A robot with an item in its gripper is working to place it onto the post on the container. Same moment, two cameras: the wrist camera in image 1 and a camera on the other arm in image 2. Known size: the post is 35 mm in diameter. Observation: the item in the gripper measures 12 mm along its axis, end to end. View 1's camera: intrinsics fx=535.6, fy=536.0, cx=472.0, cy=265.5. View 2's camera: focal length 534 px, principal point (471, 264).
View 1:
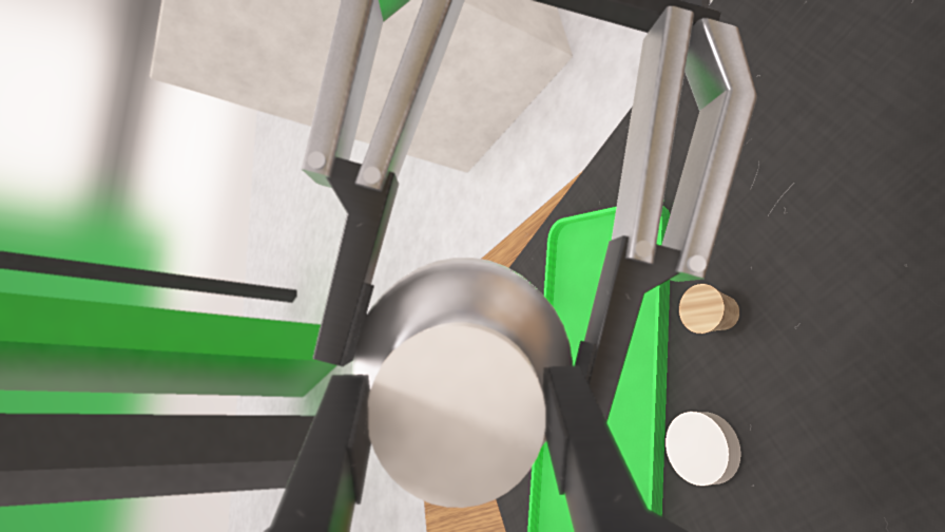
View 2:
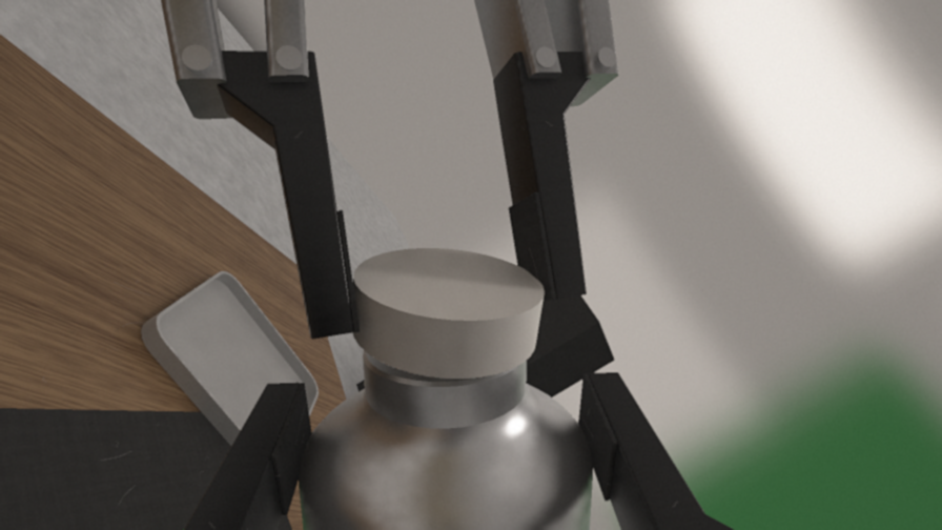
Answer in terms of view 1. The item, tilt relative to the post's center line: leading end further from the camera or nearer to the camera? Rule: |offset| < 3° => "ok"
further
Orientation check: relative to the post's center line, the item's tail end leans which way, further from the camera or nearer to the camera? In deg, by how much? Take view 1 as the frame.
6° nearer
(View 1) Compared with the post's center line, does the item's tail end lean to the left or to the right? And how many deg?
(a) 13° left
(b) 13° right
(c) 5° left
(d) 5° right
c
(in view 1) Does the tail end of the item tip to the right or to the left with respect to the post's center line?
left
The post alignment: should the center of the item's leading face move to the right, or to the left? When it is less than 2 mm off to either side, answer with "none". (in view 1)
none
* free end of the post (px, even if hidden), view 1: (461, 398)
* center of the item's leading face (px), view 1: (460, 404)
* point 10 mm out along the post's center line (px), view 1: (460, 413)
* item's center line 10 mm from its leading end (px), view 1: (456, 413)
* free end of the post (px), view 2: (445, 345)
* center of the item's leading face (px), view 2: (445, 329)
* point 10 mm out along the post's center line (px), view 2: (444, 301)
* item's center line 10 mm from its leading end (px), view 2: (449, 286)
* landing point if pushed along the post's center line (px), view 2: (445, 345)
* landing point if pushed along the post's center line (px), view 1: (460, 399)
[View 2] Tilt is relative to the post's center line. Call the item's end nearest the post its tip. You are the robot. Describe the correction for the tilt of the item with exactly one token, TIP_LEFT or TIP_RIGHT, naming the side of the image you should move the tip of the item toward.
TIP_RIGHT
